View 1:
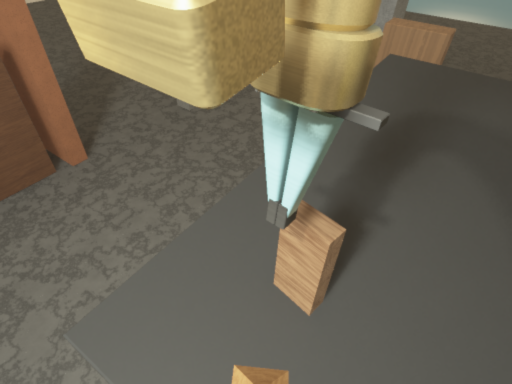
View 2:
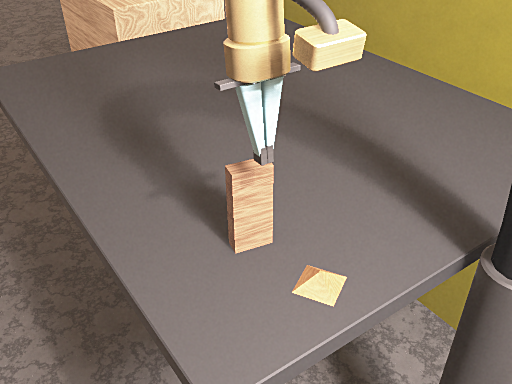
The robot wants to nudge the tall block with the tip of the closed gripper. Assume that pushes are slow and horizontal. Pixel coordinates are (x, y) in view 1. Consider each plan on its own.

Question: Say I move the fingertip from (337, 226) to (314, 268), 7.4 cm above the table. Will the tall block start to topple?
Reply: Yes

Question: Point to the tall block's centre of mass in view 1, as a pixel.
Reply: (304, 260)

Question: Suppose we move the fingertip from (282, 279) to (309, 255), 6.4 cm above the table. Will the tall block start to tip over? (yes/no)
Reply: yes
